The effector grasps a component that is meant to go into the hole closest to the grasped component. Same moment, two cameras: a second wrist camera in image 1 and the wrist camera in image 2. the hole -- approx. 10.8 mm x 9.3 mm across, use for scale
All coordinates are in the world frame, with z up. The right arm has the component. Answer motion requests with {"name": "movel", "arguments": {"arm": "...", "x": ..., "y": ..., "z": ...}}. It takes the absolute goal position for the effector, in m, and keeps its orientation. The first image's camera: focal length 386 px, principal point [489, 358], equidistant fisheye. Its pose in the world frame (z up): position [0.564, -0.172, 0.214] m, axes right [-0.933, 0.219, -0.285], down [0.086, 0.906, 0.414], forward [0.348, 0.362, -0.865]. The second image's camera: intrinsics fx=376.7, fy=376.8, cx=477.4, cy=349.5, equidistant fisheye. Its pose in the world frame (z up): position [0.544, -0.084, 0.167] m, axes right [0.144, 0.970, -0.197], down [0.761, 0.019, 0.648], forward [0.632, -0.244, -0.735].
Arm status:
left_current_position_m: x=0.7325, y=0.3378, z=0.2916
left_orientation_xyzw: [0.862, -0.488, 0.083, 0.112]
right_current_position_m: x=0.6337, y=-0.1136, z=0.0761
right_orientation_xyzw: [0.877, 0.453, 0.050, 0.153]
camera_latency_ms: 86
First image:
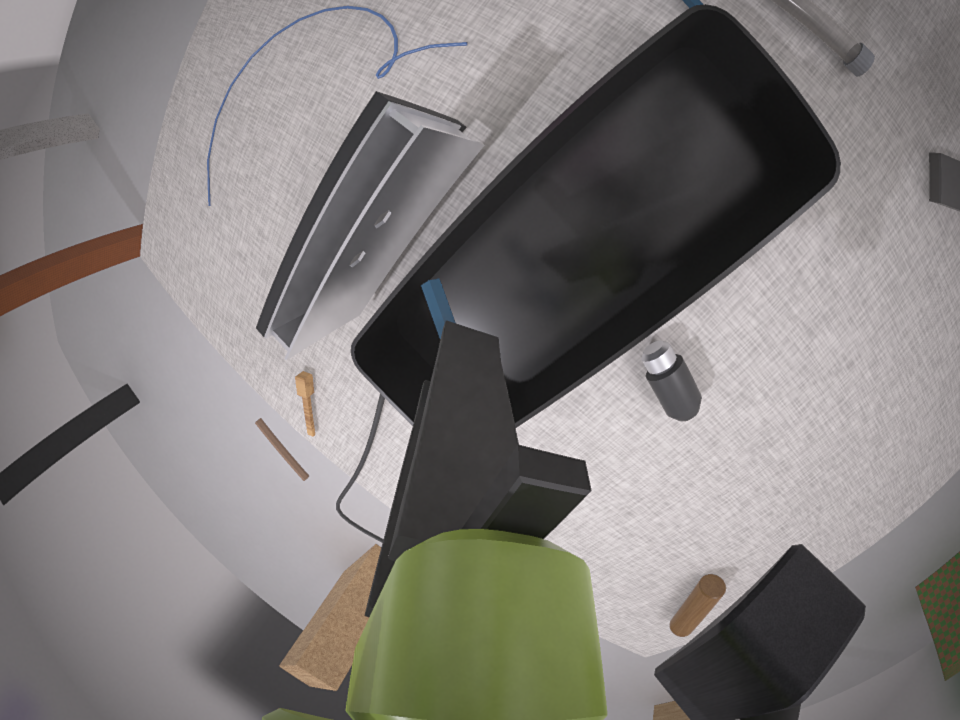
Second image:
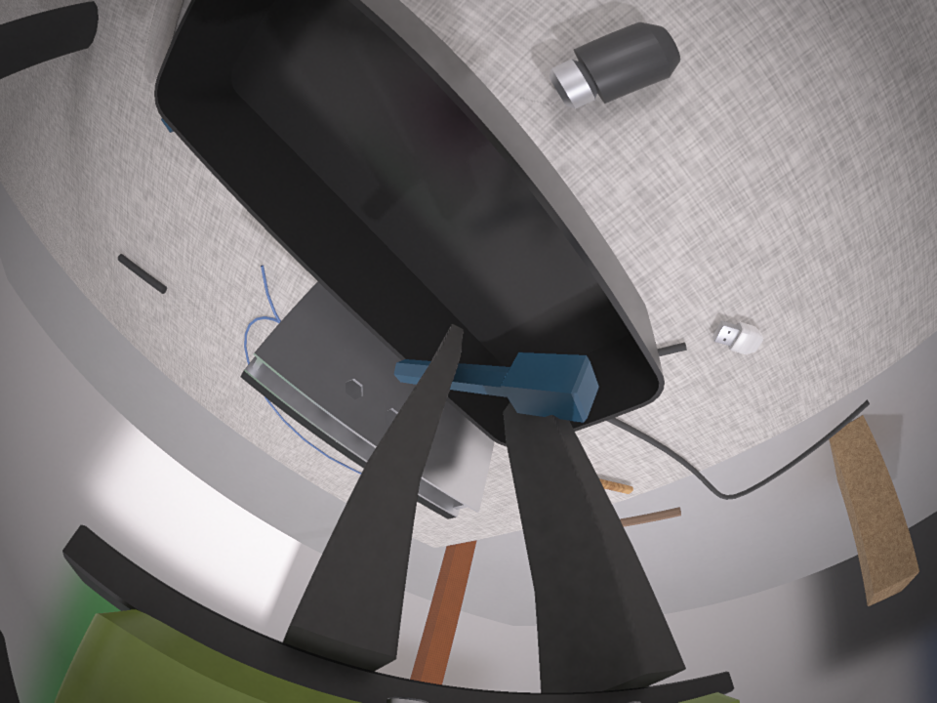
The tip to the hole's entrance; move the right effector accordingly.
{"name": "movel", "arguments": {"arm": "right", "x": 0.6511, "y": -0.1456, "z": 0.0721}}
